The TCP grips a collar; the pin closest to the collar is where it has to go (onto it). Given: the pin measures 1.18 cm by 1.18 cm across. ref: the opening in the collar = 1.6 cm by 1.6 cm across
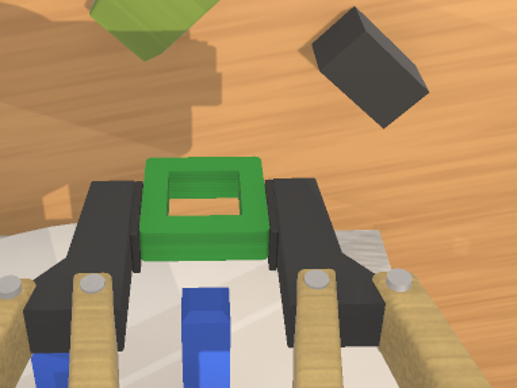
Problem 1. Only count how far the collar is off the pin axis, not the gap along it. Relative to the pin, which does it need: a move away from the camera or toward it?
away
